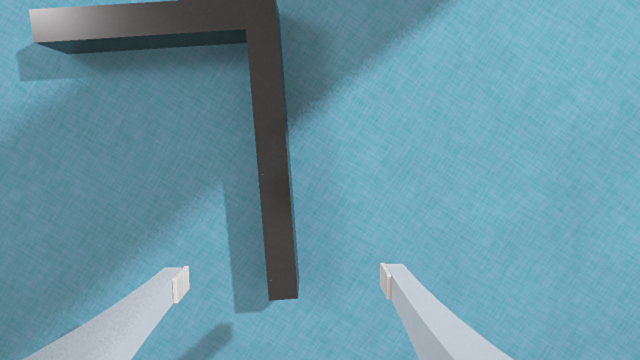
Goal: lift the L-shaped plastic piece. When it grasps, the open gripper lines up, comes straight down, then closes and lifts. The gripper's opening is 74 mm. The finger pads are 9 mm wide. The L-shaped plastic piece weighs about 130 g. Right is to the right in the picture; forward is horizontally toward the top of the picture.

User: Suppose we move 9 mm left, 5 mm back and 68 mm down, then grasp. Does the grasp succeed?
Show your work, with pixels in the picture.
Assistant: Open fingertips: (208, 245) and (341, 243)
Their height above the table: 37 mm
Way in: clear.
Between the pads: nothing. They close 5 mm short of it.
Answer: No

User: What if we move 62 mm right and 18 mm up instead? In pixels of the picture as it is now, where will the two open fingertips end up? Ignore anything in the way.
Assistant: (355, 292) and (564, 289)
